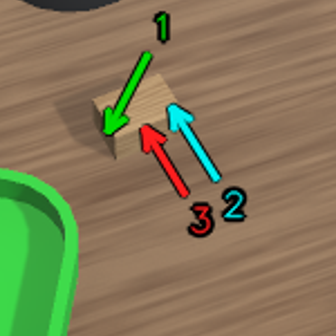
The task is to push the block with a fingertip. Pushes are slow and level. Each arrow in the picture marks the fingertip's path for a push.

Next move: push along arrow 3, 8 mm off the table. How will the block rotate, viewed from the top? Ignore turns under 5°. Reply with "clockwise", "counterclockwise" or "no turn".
no turn
